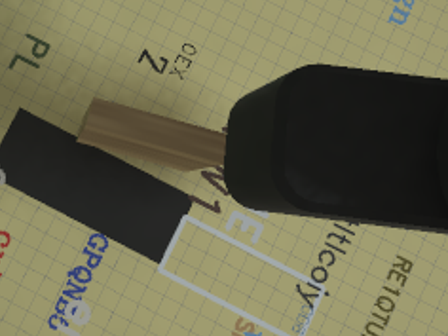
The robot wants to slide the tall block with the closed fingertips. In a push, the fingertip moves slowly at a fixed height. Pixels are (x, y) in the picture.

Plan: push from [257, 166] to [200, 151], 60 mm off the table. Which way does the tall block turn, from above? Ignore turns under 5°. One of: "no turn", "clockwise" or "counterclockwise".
no turn
